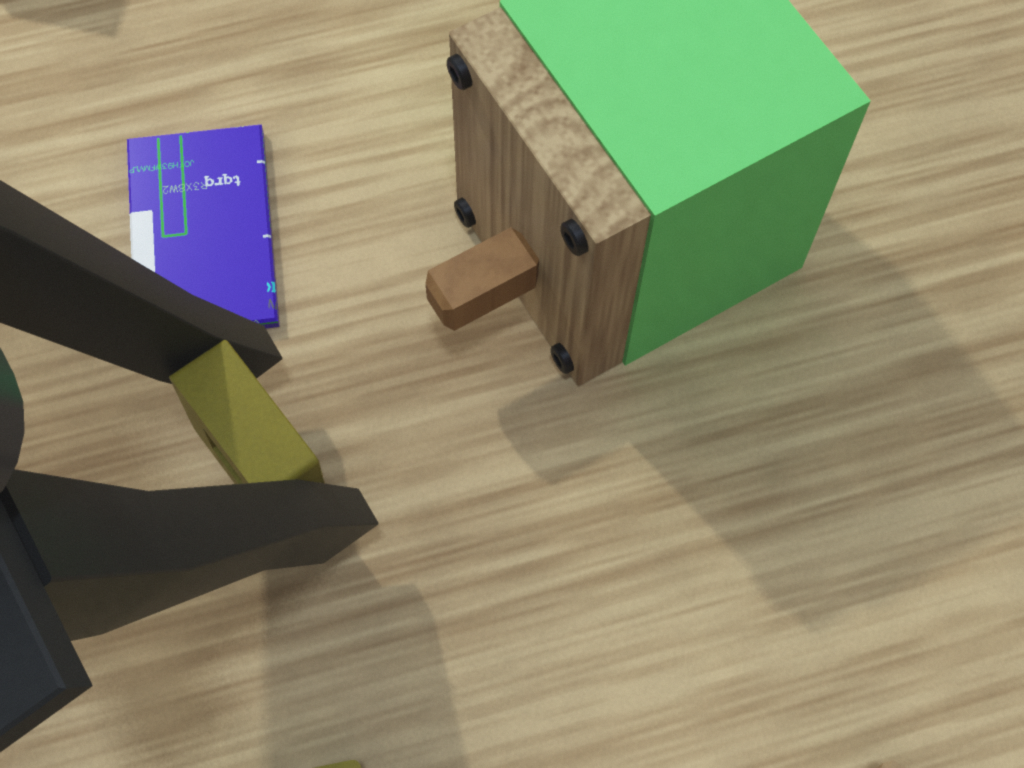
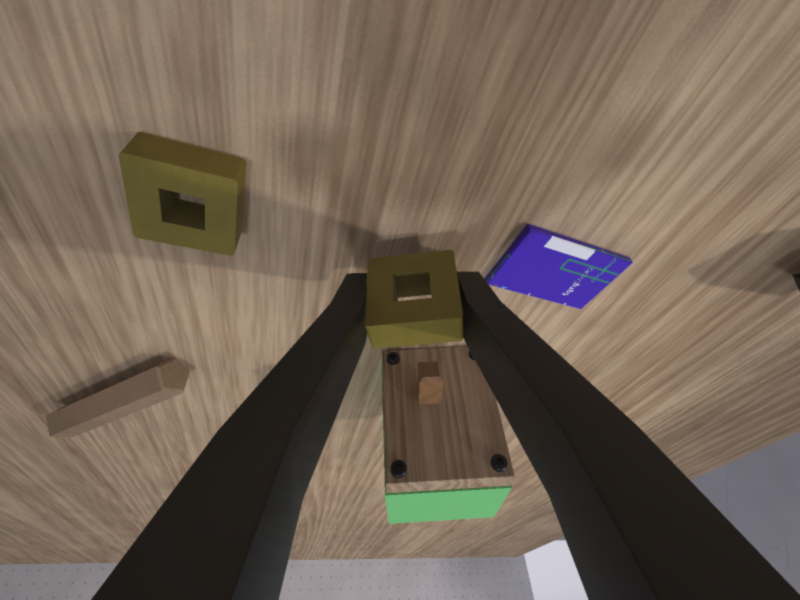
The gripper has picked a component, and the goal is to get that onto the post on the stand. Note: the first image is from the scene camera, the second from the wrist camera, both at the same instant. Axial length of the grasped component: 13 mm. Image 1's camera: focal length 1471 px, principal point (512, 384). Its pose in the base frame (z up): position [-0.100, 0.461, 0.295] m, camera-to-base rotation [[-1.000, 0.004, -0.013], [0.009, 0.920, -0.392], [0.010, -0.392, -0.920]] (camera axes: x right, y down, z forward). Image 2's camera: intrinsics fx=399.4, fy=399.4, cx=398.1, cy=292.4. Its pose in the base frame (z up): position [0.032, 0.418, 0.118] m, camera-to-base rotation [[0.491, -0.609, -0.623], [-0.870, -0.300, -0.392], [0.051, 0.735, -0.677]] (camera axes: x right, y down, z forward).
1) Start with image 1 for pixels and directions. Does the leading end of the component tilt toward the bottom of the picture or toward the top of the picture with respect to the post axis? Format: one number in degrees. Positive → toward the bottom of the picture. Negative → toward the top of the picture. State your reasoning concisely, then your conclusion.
Leading end at (280, 425)
10 mm back along its center line: (237, 454)
If it were straight, that would be at (234, 449)
The difference has a component of 5.9 px toward the bottom of the picture
At about 5.14 px/mm, that's 5.9 / 5.14 = 1.1 mm
Its tail end leans asin(1.1 / 10) = 6° that way, so its leading end points toward the top of the picture
So: -6

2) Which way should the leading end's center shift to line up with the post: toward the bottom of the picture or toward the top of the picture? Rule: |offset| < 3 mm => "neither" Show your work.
Leading end at (280, 425), post at (434, 304)
Gap along the axis ≈ 38.8 mm
Pushed straight on, it lands at (451, 333)
Its miss has a component of 33.9 px toward the bottom of the picture
Scale that way ≈ 4.96 px/mm
Offset = 33.9 / 4.96 = 6.8 mm
So: up

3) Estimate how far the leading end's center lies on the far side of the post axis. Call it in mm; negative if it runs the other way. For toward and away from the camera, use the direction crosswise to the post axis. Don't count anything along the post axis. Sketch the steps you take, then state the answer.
Image 1: leading end at (280, 425), post at (434, 304)
Image 2: leading end at (415, 309), post at (430, 369)
Let g be the gap along the axis, d the offset away from image 1's camera, and s the offset downward in image 1
s ≈ 6.8 mm
In image 1 it looks 37.9 mm out along the axis: 0.98 g + 0.19 d = 37.9
In image 2 it looks 20.6 mm out along the axis: 0.53 g + 0.83 d + 0.2 s = 20.6
Solving: g = 39.0 mm, d = -1.7 mm
So: -1.7

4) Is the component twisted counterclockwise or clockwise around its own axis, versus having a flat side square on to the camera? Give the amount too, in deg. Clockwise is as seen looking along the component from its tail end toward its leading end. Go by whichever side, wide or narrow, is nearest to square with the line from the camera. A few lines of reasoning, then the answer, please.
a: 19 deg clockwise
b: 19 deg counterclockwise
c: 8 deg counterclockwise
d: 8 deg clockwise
Across its leading end, its midline runs from (235, 366) to (326, 485)
Square to the camera, that would run from (234, 360) to (325, 489)
So it's rolled about 19° counterclockwise
So: b

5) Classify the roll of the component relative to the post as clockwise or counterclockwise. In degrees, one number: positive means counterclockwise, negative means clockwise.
-3

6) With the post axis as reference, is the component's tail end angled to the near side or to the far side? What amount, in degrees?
near side, 3 deg

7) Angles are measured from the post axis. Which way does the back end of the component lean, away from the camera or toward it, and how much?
Toward the camera, 3 degrees.

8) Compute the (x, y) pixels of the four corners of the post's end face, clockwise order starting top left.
(425, 283), (442, 310), (443, 325), (426, 299)

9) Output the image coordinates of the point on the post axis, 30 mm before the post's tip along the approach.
(302, 373)

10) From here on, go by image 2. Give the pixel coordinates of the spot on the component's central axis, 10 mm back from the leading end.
(412, 290)

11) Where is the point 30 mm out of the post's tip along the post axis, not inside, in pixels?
(434, 326)

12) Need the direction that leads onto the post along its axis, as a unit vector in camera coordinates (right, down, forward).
[0.02, 0.68, 0.74]

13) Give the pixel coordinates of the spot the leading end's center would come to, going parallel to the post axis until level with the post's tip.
(414, 367)

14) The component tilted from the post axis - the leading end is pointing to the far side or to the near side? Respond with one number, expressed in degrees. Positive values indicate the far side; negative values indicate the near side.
1
